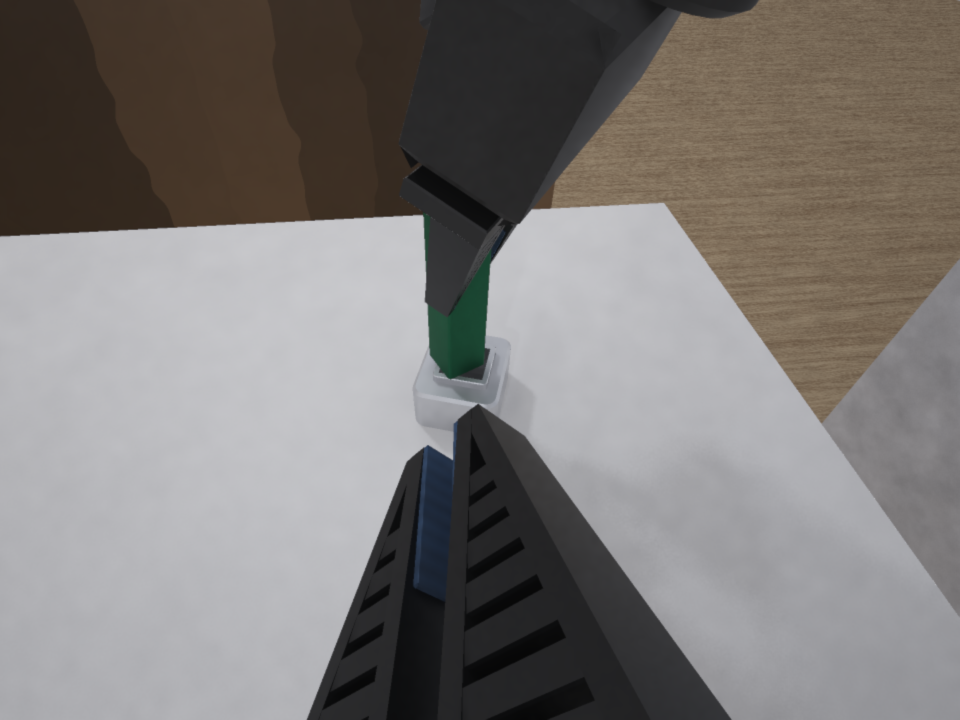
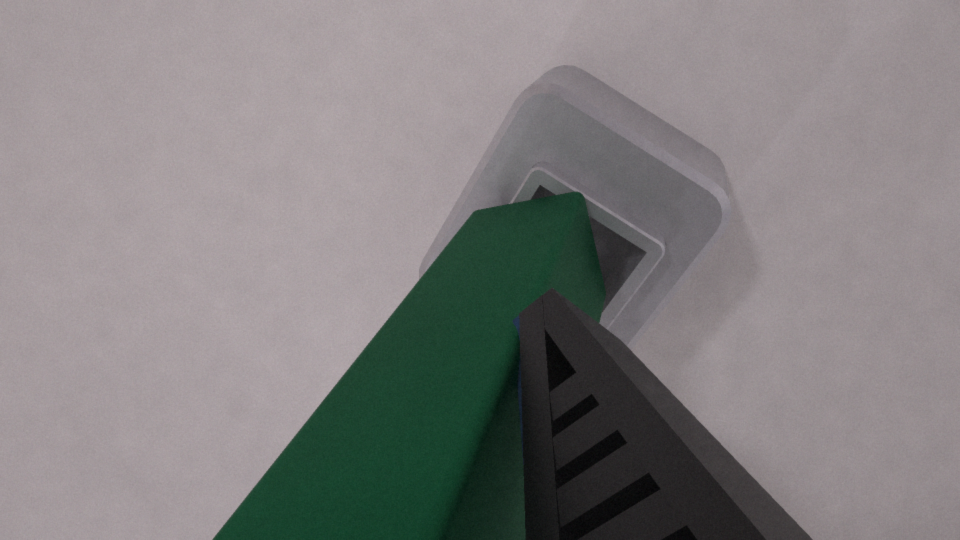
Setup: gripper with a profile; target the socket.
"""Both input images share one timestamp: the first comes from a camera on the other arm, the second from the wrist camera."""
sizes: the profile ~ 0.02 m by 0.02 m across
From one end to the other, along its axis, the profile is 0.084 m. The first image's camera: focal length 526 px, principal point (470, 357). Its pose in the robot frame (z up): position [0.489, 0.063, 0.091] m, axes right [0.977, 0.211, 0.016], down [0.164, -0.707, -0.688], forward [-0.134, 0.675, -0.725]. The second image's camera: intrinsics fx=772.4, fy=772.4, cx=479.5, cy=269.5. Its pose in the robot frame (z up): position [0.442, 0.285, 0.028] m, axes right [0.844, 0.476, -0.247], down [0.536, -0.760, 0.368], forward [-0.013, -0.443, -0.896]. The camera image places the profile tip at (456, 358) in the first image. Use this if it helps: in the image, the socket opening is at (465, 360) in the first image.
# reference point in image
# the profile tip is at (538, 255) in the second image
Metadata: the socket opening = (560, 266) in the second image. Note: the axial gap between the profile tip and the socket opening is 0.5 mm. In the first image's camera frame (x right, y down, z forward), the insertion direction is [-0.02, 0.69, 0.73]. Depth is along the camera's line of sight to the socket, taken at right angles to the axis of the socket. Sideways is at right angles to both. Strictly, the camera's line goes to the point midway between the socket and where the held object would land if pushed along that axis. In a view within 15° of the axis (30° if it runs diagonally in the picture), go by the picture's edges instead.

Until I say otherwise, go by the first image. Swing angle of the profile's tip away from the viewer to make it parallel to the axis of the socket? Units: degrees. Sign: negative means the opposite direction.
0

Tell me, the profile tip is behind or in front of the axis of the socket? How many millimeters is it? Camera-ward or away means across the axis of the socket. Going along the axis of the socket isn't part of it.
Behind, 0.7 mm

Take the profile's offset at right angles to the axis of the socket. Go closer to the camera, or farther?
Closer.

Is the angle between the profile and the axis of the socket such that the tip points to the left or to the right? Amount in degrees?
Left, 1°

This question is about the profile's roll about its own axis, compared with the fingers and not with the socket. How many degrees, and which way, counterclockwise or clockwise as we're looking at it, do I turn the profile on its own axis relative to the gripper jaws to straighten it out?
30 degrees counterclockwise

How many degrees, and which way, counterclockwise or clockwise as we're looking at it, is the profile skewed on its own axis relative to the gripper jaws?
30 degrees clockwise

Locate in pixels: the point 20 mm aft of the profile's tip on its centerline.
(456, 328)

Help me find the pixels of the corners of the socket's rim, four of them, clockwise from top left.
(449, 342), (490, 348), (482, 380), (438, 372)

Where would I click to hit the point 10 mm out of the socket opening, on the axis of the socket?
(465, 345)

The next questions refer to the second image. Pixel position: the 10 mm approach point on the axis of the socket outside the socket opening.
(550, 289)

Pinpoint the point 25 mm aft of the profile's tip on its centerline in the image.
(508, 318)

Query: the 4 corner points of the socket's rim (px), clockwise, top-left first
(539, 184), (647, 252), (579, 343), (479, 280)

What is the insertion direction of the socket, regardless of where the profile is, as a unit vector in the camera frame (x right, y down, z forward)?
[0.25, -0.37, 0.90]

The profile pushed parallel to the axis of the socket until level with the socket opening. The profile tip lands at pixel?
(538, 254)

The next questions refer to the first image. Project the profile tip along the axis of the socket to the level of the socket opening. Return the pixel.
(456, 359)

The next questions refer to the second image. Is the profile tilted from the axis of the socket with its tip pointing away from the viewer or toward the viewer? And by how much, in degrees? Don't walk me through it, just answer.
0°
